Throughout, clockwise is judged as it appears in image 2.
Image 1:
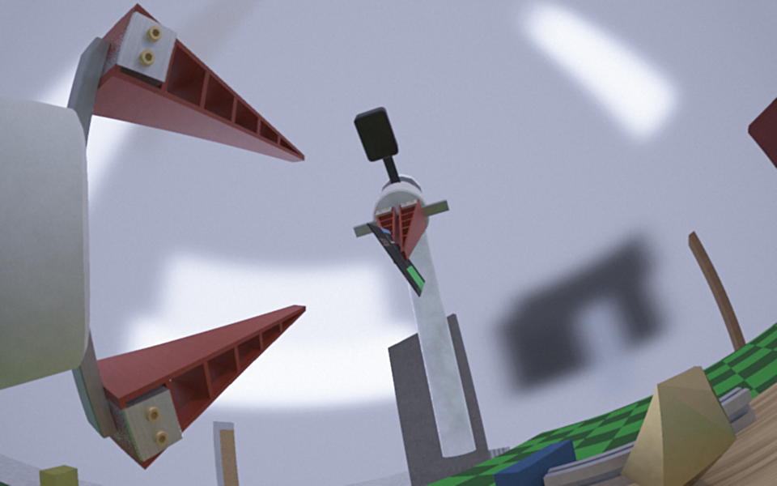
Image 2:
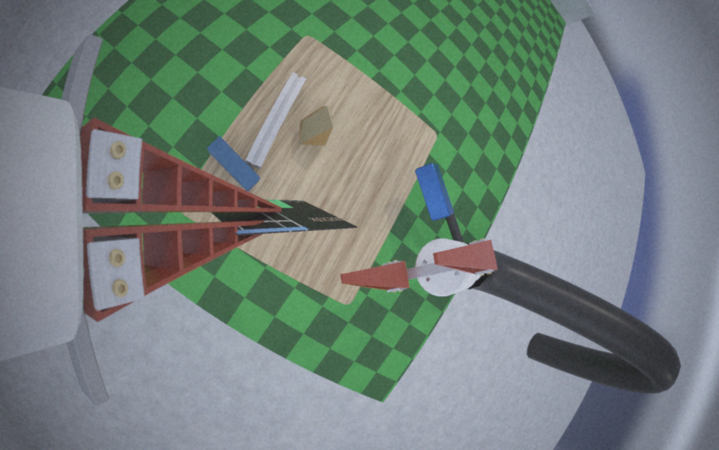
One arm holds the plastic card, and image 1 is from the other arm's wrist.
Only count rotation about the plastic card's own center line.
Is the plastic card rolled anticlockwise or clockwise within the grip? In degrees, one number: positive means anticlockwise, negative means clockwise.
-20.1
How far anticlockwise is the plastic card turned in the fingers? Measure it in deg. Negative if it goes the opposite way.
-20.1
